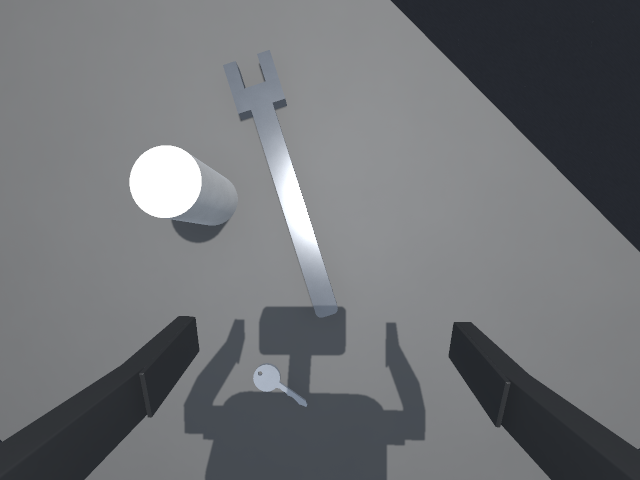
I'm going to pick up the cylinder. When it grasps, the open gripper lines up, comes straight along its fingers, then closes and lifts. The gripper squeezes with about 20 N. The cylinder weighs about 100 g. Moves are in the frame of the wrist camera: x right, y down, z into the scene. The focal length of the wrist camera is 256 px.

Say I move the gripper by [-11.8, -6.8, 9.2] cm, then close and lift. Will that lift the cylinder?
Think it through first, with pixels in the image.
Open fingertips: [104, 206] and [240, 207]
Their height above the table: 2.8 cm
Way in: clear.
The fingers overlap it by 4.1 cm from their tips.
Width at the pads: 4.5 cm
Once gripped, the pads press on it about 10° from head-on.
Weight: about 100 g
Center of mass: [192, 192]
The pads can hold that.
Answer: Yes

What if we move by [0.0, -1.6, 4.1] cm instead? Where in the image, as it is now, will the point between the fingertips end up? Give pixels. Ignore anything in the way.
[322, 283]

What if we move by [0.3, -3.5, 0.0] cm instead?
[329, 256]

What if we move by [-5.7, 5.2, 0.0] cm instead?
[190, 456]

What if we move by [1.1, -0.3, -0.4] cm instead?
[348, 332]

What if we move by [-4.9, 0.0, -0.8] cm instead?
[200, 343]

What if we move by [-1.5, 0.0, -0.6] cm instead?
[286, 342]

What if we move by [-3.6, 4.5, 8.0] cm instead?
[273, 356]

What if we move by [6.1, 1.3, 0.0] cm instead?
[463, 367]
